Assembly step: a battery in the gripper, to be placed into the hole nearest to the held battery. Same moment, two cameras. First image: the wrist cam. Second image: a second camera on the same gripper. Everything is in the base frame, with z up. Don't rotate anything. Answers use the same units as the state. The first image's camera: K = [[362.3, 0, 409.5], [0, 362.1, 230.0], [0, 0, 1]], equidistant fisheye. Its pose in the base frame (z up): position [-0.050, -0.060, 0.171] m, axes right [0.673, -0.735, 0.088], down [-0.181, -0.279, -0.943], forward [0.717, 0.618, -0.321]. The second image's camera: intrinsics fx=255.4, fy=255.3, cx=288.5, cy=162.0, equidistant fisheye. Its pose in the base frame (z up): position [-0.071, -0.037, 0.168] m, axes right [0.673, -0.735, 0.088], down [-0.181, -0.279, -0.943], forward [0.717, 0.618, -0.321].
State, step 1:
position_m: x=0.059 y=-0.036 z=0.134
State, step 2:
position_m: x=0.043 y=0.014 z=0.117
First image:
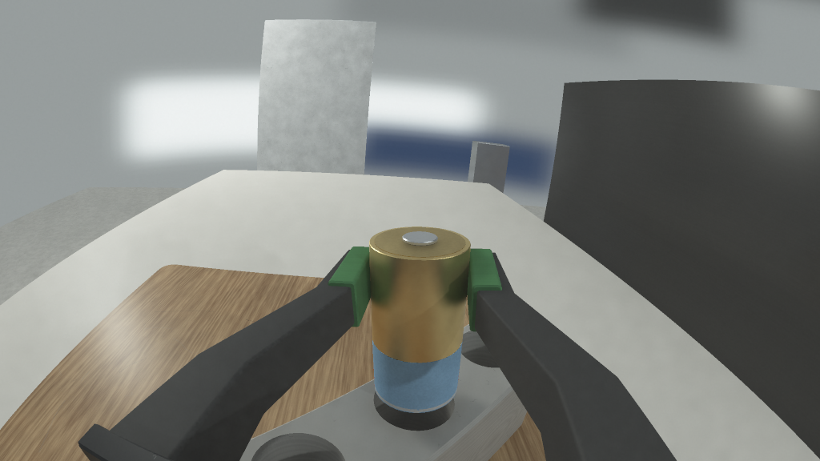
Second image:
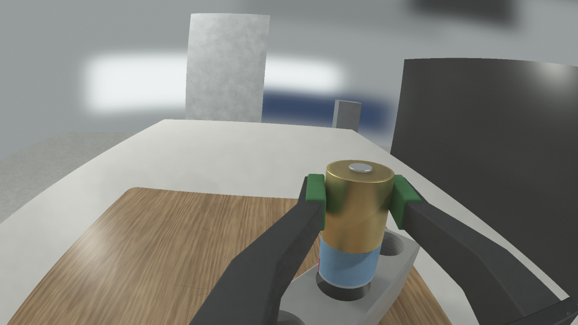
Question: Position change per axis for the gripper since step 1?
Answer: x=-0.016 y=0.050 z=-0.017
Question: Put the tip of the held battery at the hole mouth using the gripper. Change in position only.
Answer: x=0.000 y=0.000 z=-0.009
